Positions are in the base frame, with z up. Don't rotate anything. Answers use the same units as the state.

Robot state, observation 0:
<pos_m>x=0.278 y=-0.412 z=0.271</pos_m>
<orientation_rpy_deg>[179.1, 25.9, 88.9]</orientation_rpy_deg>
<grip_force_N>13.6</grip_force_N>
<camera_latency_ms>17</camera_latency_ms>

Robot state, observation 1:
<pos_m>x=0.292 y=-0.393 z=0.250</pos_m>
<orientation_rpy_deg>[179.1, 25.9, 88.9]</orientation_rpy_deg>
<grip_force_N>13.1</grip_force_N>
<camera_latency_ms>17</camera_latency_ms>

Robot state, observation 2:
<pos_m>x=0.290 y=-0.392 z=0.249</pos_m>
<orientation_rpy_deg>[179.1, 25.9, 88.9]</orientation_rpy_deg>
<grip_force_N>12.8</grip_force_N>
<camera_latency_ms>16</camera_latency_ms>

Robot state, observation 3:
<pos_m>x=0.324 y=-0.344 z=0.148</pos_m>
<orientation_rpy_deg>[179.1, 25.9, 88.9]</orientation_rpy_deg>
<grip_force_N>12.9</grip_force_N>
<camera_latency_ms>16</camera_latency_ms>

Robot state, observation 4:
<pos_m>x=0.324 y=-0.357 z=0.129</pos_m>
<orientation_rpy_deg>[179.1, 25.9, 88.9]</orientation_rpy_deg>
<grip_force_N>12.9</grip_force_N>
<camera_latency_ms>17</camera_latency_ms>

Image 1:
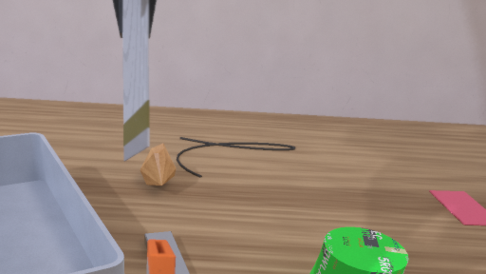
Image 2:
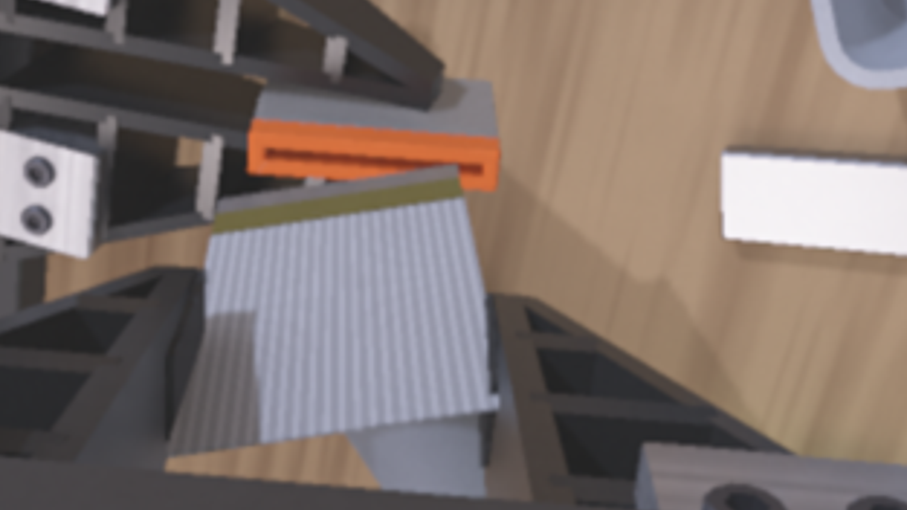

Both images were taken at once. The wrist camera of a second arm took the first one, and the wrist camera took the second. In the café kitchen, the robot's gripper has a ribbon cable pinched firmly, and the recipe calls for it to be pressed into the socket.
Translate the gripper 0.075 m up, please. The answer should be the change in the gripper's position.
x=0.000 y=0.000 z=0.075

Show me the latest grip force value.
12.9 N
